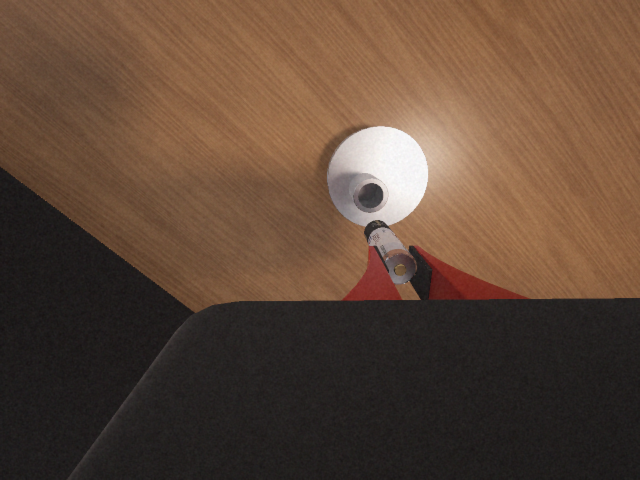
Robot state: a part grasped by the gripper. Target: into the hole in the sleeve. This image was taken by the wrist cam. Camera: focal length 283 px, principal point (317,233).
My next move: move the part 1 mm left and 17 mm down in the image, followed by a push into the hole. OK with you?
Not yet. That move goes the wrong way. Shift the part 1 mm left and 17 mm up in the image. Then guide it straight in.
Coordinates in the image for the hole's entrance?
(370,195)
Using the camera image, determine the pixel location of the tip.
(376,231)
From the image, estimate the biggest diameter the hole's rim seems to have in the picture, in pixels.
26 px
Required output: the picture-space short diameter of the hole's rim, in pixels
24 px
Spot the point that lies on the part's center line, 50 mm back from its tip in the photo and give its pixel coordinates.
(399,269)
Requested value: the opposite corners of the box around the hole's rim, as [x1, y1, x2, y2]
[358, 183, 383, 208]
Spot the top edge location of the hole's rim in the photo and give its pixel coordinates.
(371,183)
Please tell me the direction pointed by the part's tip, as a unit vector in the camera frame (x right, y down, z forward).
[0.01, -0.31, 0.95]
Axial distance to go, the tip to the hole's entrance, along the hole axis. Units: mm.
Can't tell exactly when looking along the axis: probably 6 to 25 mm. A side view would help.
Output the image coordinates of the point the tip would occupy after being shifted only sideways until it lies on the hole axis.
(376,202)
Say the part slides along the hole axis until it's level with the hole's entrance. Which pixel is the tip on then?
(371,222)
